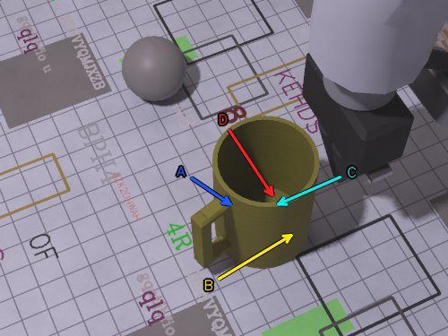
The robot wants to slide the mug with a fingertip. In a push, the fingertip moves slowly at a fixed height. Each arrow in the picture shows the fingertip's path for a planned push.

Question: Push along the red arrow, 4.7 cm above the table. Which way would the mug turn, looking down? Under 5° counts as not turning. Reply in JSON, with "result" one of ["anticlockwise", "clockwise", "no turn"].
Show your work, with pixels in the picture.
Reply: The push goes from (229, 130) to (272, 194).
In the picture, it goes mostly down.
The center of mass is at (257, 204).
The push's line passes right of the center of mass.
Pushing down, right of the center of mass, turns it clockwise.
Answer: {"result": "clockwise"}
